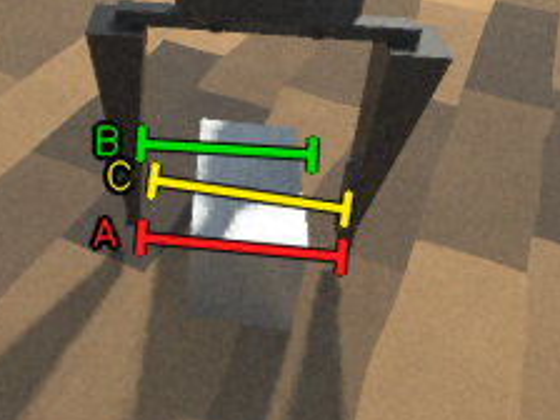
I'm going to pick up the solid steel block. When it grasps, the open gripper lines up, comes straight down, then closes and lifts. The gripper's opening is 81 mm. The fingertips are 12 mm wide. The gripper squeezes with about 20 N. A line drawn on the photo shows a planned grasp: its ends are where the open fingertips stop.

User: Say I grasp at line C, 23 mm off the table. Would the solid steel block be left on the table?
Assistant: No
